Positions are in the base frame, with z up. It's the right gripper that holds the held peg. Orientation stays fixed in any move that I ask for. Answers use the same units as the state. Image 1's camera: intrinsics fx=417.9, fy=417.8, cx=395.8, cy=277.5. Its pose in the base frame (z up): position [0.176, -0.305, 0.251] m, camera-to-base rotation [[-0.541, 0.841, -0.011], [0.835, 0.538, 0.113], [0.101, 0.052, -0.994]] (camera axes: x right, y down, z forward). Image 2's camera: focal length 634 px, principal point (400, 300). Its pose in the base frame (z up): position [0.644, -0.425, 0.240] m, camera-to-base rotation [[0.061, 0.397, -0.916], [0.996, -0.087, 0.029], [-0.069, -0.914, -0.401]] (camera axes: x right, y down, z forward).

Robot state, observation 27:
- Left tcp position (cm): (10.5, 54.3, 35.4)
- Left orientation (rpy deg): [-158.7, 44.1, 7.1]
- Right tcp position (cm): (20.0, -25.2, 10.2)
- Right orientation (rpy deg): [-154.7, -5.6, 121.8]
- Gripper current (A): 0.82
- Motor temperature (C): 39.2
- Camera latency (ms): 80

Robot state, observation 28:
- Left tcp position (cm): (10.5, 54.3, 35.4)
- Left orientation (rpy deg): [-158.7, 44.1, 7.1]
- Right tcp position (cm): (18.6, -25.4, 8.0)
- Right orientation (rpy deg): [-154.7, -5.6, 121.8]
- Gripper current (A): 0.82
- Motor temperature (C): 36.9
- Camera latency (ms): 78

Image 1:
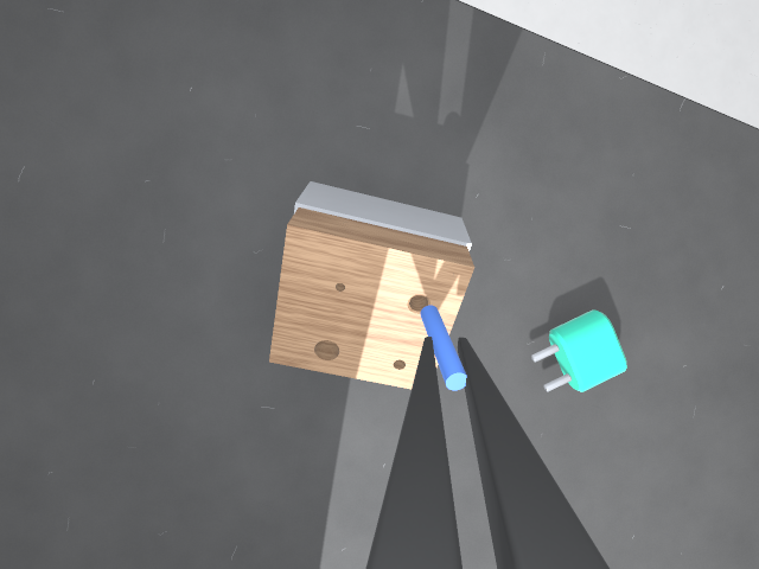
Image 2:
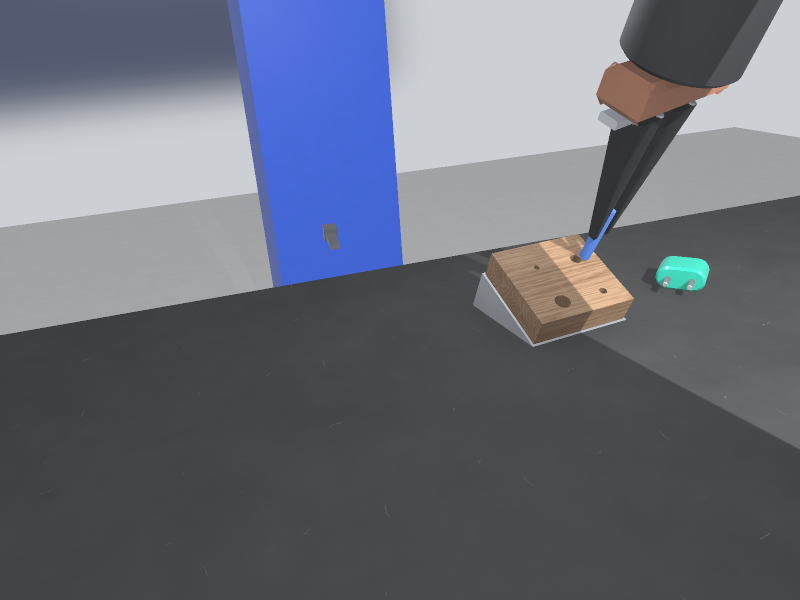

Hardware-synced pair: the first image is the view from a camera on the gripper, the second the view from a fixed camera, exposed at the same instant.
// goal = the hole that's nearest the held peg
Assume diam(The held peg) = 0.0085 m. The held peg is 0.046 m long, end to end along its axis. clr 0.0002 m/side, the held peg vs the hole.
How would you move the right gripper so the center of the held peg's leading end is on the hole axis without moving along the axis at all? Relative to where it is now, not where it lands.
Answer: (0.0, -0.6, 0.1)
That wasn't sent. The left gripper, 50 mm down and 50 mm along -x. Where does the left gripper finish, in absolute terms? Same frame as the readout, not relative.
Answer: (5.5, 54.3, 30.4)
